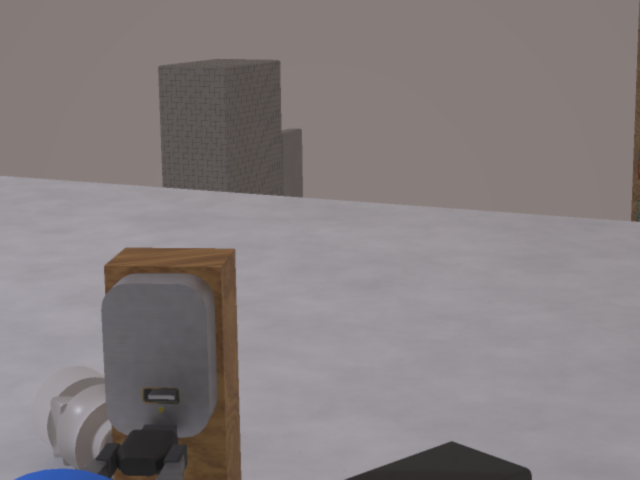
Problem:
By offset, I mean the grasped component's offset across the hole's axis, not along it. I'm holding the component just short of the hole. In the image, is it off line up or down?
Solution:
down
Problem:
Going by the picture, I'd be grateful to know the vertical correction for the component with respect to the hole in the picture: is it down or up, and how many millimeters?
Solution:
Up, 12 mm
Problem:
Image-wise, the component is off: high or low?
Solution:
Low
